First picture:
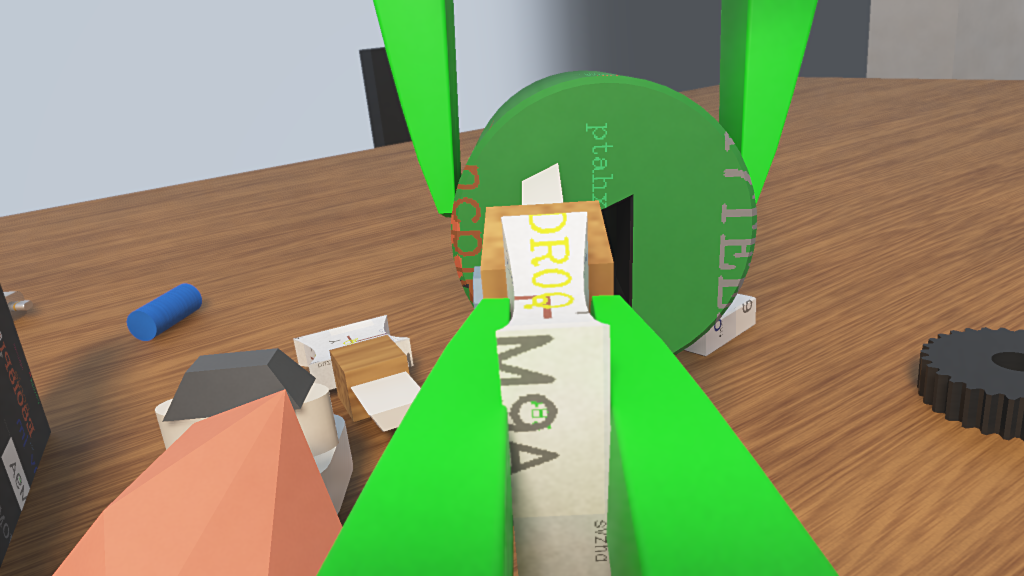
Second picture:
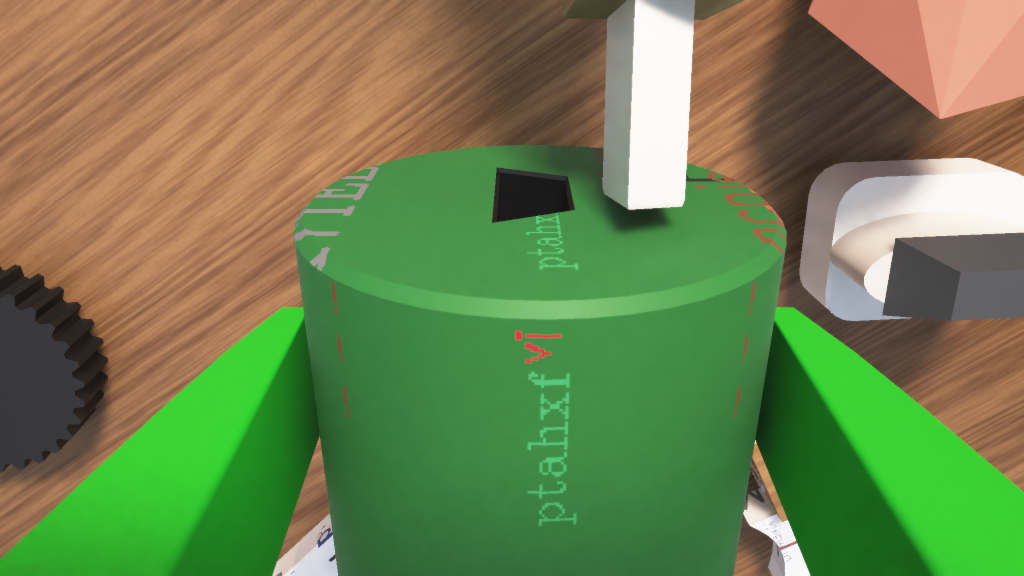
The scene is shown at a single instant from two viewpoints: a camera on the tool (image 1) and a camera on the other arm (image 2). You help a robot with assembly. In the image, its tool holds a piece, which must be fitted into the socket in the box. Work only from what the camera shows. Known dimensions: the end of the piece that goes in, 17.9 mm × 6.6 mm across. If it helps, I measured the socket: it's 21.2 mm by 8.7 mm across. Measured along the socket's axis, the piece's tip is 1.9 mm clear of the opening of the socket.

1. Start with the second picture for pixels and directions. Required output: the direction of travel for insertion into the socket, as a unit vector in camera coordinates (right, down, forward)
[0.00, 0.91, 0.41]

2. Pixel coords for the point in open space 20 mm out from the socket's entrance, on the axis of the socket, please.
(534,25)

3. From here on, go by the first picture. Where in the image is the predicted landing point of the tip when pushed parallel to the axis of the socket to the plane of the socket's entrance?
(541,207)

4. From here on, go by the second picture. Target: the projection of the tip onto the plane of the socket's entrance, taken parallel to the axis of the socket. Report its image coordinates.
(641,217)

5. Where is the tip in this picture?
(642,200)

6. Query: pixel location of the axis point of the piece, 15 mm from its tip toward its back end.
(648,63)

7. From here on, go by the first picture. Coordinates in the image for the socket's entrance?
(607,254)

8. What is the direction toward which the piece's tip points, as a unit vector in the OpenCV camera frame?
[0.00, -0.48, 0.88]

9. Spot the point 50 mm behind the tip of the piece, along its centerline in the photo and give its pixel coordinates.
(552,368)

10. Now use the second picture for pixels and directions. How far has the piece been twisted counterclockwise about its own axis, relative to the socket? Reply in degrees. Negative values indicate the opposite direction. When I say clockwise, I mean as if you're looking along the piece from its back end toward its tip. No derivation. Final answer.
2

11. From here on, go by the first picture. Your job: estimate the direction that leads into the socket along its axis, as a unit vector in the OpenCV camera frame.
[0.00, -0.29, 0.96]

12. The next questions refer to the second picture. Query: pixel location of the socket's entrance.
(532,192)

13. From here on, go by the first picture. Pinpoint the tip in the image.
(541,209)

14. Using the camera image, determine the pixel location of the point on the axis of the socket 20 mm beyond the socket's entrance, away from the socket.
(620,285)

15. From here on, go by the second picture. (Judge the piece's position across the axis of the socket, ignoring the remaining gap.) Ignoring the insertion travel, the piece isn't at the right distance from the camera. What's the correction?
Move it farther from the camera.

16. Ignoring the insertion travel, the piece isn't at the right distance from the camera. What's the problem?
It's too close to the camera.

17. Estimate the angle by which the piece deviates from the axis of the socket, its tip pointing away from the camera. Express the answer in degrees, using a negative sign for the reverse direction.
-12

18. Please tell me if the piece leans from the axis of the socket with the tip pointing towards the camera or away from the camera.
towards
